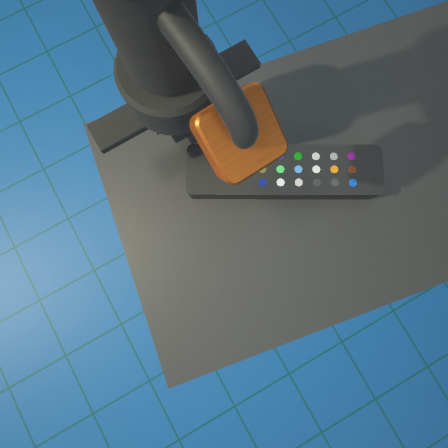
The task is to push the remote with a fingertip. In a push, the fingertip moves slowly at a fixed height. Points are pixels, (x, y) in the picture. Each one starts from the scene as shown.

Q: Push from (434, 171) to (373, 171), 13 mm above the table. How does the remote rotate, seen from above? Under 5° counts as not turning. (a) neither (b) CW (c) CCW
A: a

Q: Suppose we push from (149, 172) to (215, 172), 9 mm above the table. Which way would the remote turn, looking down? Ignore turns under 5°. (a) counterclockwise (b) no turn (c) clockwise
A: b

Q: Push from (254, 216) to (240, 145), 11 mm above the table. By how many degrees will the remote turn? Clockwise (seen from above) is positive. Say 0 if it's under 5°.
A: 35

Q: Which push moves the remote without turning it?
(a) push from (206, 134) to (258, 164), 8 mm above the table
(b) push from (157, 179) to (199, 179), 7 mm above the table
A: (b)

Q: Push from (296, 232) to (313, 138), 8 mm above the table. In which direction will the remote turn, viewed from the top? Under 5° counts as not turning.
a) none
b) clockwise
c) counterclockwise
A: c

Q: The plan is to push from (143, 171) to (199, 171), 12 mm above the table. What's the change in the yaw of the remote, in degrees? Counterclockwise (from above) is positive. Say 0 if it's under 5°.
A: 0
